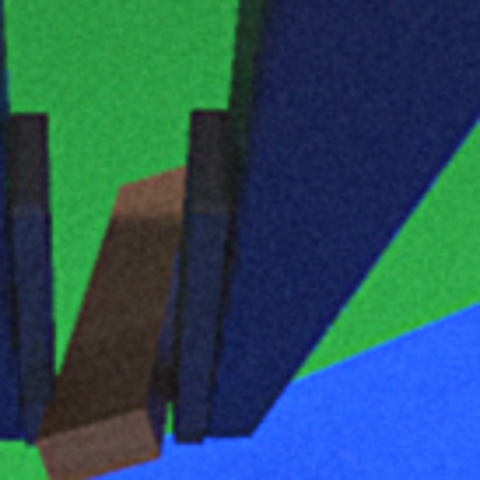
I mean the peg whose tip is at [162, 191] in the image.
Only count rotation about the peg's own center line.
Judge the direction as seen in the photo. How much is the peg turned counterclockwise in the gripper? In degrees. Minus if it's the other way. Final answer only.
17.8

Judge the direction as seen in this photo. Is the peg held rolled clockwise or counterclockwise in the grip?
Counterclockwise

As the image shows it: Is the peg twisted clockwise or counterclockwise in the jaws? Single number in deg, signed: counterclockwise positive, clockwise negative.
17.8

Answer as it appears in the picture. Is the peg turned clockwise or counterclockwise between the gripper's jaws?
Counterclockwise
